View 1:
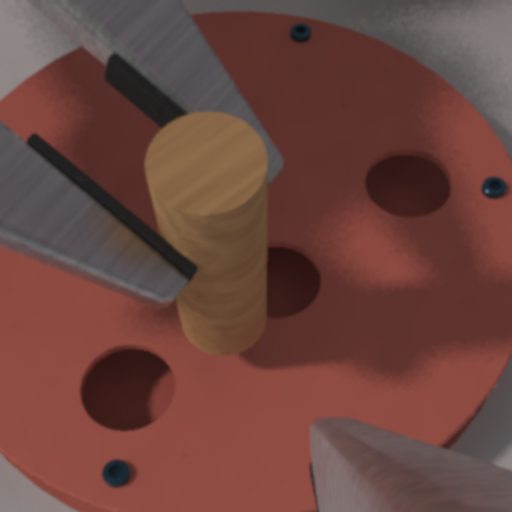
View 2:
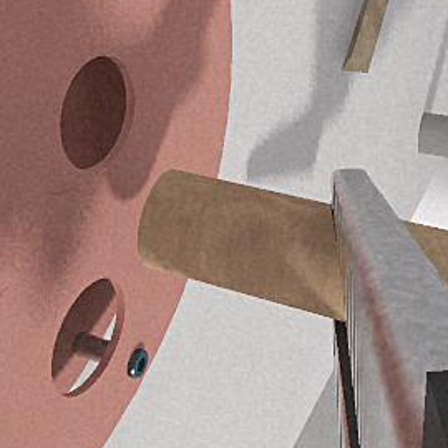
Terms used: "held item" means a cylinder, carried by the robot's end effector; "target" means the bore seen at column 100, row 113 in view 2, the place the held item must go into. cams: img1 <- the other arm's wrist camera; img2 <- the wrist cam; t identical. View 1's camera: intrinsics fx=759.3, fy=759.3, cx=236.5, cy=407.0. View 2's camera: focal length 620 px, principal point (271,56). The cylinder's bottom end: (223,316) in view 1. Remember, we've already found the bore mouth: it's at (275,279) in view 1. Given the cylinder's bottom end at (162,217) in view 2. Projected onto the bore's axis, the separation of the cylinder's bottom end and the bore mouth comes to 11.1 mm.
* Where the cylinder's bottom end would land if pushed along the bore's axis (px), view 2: (114,205)
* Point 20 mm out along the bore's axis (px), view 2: (195,129)
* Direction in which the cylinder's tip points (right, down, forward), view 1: [0.03, 0.32, 0.95]
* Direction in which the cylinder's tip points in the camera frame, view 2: [-0.94, -0.14, 0.30]
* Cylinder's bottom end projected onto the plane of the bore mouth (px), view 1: (226,341)
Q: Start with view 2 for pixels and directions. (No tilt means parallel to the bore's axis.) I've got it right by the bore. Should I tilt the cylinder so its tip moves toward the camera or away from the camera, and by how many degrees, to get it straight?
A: Tip away from the camera, 5°
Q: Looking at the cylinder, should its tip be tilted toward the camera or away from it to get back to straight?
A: away
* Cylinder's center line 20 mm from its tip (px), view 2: (261,242)
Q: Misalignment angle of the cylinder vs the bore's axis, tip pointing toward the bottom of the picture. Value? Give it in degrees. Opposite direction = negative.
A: -1
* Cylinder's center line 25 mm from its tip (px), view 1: (216,257)
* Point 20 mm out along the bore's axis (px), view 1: (275,226)
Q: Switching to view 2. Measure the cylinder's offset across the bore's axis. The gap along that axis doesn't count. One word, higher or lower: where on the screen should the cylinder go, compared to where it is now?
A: higher
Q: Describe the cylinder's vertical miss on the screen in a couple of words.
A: Too far down
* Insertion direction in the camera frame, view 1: [0.05, 0.40, 0.91]
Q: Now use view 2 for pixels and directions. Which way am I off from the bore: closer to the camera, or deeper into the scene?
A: Deeper into the scene.
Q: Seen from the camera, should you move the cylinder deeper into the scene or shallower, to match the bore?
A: Shallower
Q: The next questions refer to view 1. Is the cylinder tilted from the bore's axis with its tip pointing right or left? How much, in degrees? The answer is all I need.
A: Left, 1°
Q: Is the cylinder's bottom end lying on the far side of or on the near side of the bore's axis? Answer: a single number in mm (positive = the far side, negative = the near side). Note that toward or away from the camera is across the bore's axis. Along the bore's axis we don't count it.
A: -16.0
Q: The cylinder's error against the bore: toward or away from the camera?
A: Toward
